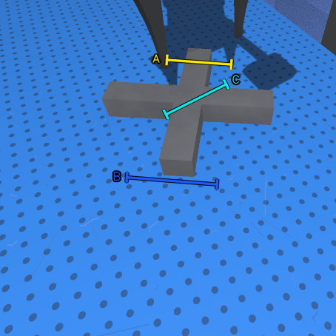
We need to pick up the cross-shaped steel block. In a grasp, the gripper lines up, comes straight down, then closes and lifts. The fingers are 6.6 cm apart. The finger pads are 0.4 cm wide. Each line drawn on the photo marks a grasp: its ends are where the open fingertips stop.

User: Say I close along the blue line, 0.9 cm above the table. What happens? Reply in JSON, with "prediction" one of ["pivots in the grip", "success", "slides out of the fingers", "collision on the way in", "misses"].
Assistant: {"prediction": "misses"}
